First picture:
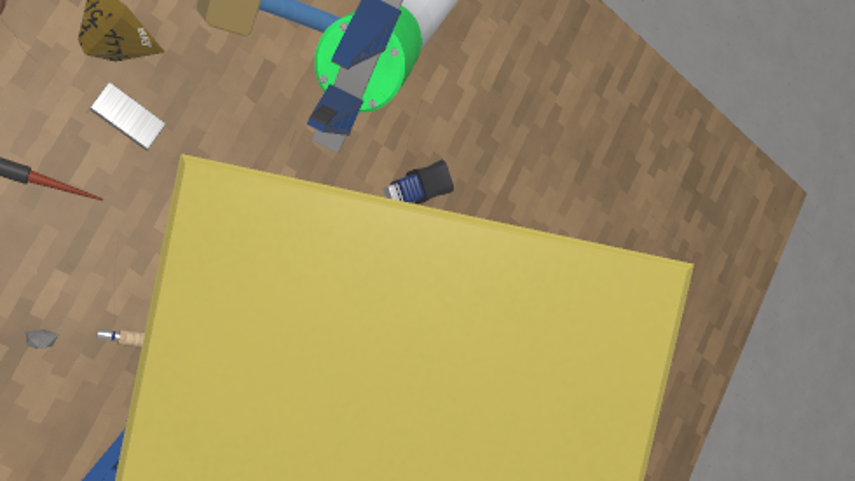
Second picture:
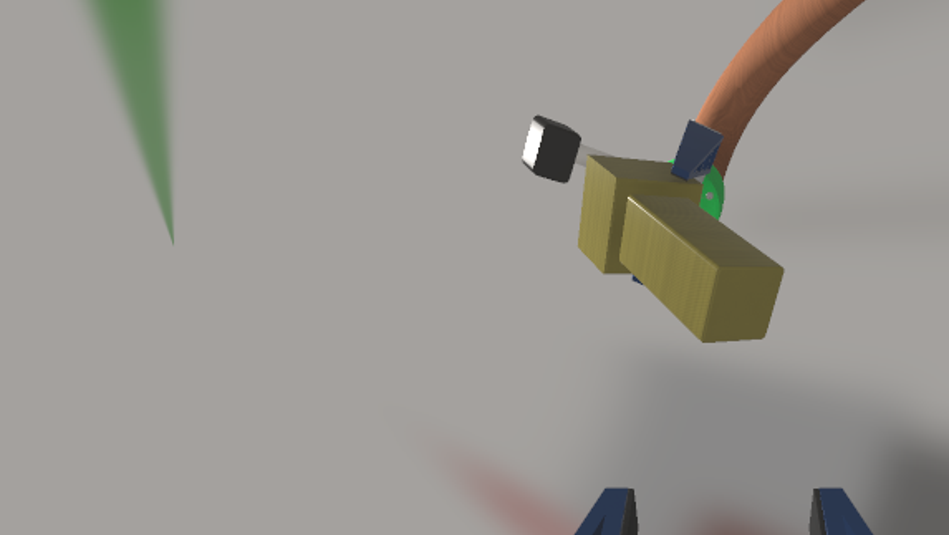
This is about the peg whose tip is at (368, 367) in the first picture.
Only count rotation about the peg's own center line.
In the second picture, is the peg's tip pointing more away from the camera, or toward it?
toward
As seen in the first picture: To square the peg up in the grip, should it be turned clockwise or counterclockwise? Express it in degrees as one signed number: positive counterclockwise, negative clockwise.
12
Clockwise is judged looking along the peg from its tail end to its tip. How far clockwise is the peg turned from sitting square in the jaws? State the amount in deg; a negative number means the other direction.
12
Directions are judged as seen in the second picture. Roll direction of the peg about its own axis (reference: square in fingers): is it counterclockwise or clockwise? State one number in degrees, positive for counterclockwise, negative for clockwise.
12
